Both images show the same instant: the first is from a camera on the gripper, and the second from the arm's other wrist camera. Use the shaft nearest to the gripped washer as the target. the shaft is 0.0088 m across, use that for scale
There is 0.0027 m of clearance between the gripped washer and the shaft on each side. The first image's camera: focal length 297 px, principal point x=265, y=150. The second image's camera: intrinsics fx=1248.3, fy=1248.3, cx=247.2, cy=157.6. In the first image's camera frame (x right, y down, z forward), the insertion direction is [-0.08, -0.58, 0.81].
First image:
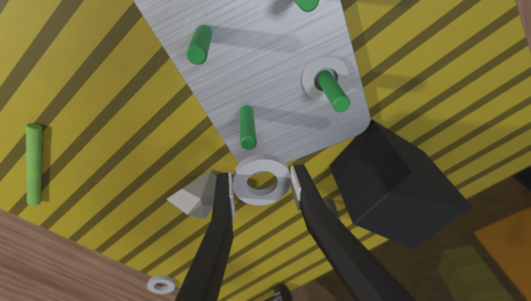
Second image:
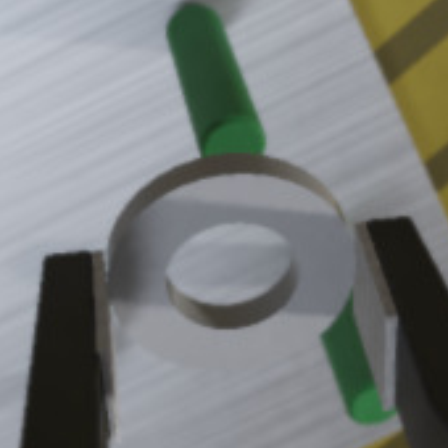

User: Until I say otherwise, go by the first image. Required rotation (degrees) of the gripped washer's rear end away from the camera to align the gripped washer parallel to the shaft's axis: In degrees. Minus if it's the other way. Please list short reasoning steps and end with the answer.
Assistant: Leading end at x=261, y=177
10 mm back along its center line: x=263, y=192
If it were straight, that would be at x=262, y=192
The difference has a component of 0.7 px toward the camera
At about 1.67 px/mm, that's 0.7 / 1.67 = 0.4 mm
Its rear end leans asin(0.4 / 10) = 2° that way, so its leading end points away from the camera
Final answer: 2
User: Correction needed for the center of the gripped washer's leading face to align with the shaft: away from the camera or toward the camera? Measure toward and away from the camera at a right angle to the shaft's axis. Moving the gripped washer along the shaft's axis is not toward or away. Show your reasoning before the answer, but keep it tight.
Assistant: The first image: leading end at x=261, y=177, shaft at x=248, y=143
The second image: leading end at x=228, y=253, shaft at x=233, y=148
Let g be the gap along the axis, d the offset away from the first image's camera, and s the offset to the right in the first image
s ≈ 4.8 mm
In the first image it looks 16.0 mm out along the axis: 0.57 g + 0.82 d - 0.02 s = 16.0
In the second image it looks 10.7 mm out along the axis: 0.53 g - 0.83 d - 0.18 s = 10.7
Solving: g = 25.2 mm, d = 2.1 mm
Final answer: Toward
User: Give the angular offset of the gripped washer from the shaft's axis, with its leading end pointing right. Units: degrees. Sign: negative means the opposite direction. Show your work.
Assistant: Leading end at x=261, y=177
10 mm back along its center line: x=263, y=192
If it were straight, that would be at x=262, y=192
The difference has a component of 1.1 px right
At about 2.29 px/mm, that's 1.1 / 2.29 = 0.5 mm
Its rear end leans asin(0.5 / 10) = 3° that way, so its leading end points left
Final answer: -3
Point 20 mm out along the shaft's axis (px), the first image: x=250, y=167
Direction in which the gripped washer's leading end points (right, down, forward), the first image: [-0.13, -0.55, 0.83]
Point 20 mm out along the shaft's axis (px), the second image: x=263, y=235
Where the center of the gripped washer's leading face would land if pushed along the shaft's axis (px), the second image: x=195, y=138
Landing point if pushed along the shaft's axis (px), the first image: x=257, y=146
